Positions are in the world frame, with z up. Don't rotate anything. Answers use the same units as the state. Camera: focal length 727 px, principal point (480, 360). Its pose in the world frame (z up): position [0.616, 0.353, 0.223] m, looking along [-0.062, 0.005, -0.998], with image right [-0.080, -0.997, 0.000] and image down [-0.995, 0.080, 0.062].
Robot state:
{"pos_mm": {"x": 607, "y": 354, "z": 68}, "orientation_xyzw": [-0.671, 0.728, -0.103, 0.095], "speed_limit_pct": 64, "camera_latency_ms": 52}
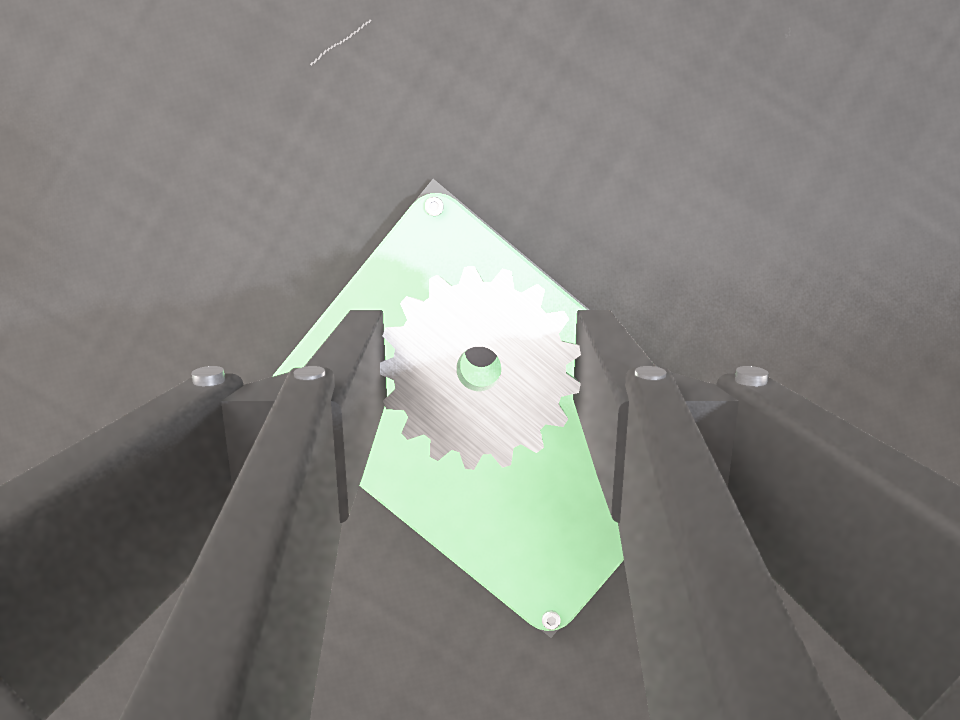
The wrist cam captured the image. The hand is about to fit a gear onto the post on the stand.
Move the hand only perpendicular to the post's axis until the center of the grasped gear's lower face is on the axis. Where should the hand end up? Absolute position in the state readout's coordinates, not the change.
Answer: {"x": 609, "y": 354, "z": 68}
